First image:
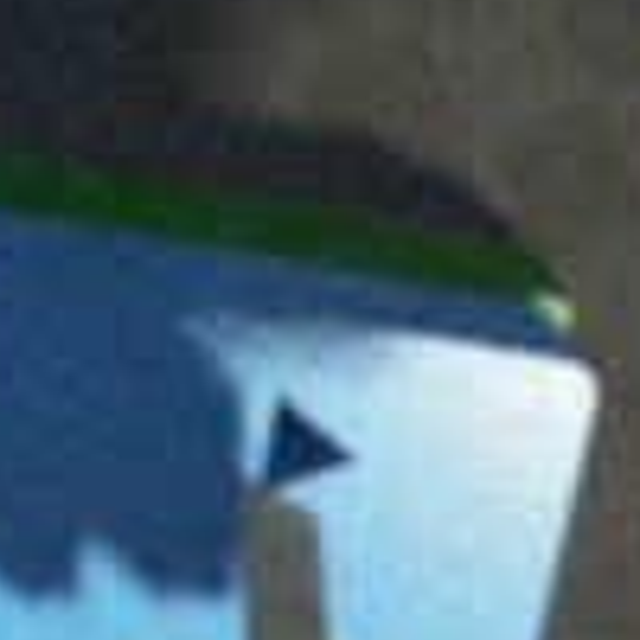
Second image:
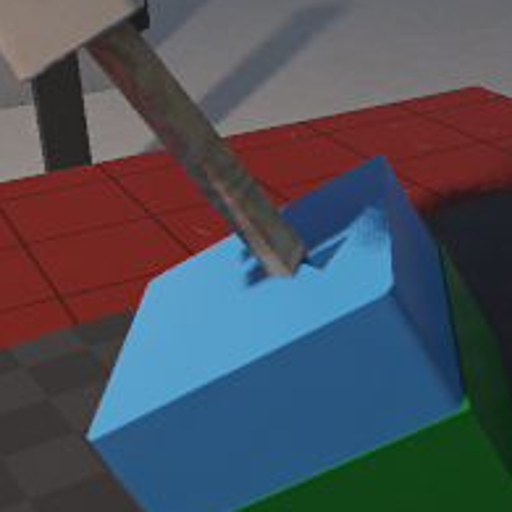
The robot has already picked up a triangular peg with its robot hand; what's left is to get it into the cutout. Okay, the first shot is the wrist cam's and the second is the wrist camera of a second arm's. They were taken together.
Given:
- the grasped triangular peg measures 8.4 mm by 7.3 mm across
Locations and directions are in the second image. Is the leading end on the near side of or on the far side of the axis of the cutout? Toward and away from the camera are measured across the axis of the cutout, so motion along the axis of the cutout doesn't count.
far side
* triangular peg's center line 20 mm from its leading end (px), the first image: [271, 611]
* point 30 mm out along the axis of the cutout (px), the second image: [228, 105]
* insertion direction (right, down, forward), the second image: [0.54, 0.76, 0.36]
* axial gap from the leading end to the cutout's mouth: 0.6 mm
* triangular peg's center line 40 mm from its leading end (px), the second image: [141, 80]
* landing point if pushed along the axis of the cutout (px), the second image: [291, 268]
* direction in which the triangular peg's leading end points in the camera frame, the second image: [0.62, 0.71, 0.33]
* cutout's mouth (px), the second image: [323, 255]
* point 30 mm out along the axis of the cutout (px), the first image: [315, 561]
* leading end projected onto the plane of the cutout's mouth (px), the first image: [266, 512]

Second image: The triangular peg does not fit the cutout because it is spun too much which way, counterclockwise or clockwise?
counterclockwise

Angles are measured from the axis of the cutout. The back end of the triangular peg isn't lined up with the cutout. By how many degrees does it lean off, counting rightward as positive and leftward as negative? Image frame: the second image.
-5°

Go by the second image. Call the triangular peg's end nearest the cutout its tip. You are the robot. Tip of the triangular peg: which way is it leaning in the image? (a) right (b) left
a
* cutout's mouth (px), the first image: [298, 449]

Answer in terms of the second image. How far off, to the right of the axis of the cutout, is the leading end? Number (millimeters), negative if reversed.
-5.8

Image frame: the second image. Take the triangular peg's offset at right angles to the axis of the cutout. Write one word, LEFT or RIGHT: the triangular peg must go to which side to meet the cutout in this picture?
RIGHT

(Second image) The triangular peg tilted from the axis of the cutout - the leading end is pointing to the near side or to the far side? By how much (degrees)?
near side, 1°

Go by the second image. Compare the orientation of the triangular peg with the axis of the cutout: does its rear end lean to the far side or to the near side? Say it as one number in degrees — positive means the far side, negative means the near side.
1
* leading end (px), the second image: [289, 265]
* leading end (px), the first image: [266, 514]

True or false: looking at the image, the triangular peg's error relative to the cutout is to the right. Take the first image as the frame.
False

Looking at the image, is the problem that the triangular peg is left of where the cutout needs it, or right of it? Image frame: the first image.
It's left of it.
